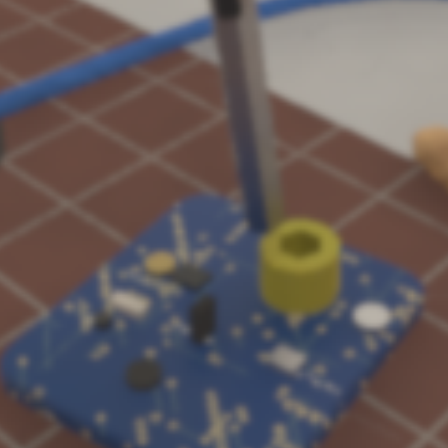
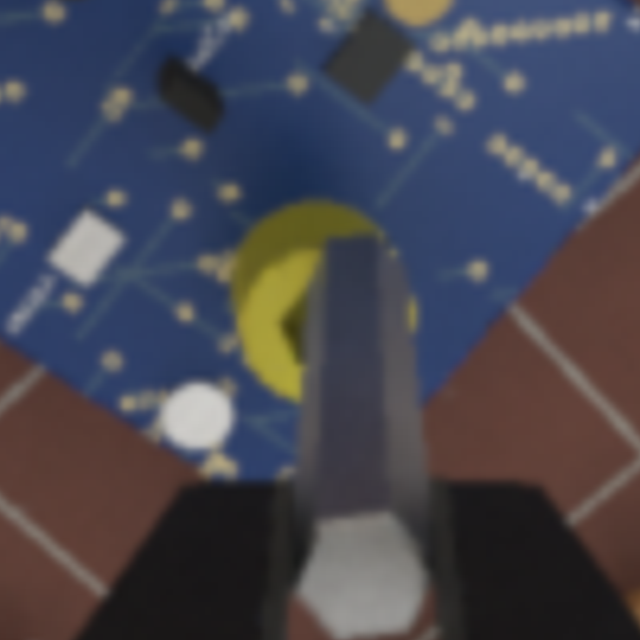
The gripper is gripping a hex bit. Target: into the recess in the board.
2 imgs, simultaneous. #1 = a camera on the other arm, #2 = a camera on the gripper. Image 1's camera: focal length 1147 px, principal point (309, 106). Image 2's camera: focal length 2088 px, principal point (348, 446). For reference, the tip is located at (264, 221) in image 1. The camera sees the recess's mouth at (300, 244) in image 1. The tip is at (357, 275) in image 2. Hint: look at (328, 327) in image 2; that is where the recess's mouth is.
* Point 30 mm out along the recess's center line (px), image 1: (301, 122)
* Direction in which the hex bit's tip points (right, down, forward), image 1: [0.08, 0.76, 0.65]
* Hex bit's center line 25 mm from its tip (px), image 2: (358, 356)
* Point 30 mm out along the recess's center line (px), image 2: (374, 468)
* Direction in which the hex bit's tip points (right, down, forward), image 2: [0.00, -0.34, 0.94]
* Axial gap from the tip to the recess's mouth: 5.0 mm
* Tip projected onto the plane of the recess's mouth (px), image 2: (350, 255)
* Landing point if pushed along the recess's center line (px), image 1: (265, 240)

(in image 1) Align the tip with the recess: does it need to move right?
Yes

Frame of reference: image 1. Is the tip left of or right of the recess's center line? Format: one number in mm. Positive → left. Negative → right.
7.3

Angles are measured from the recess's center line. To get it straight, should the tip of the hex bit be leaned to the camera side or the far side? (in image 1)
Lean it 8.4° to the camera side.

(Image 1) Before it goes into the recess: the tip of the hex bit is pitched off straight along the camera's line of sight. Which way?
Away from the lens

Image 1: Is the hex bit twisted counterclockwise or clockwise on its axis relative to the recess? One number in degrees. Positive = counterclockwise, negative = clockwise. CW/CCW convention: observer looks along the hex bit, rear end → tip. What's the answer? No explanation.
16.9

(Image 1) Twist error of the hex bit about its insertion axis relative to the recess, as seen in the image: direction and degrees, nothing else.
counterclockwise 16.9°

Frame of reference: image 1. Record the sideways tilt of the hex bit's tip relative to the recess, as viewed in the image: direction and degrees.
Right, 5.5°

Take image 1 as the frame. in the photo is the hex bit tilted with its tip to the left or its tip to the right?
right

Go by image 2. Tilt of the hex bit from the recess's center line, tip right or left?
Right

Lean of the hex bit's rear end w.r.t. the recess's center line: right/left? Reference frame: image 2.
Left
